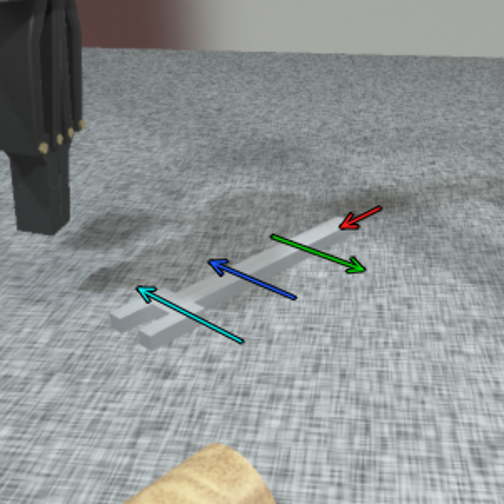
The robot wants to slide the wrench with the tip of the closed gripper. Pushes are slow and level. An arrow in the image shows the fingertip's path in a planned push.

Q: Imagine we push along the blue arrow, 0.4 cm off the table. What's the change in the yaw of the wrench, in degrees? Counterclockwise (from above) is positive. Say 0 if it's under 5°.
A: -21
